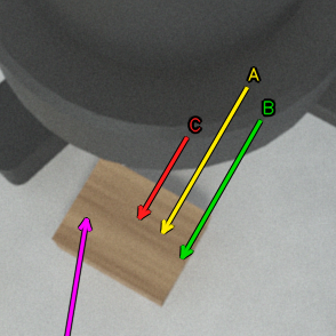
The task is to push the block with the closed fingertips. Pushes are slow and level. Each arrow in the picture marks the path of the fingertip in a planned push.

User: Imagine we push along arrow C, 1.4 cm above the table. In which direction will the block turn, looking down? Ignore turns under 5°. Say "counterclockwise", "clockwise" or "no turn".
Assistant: no turn
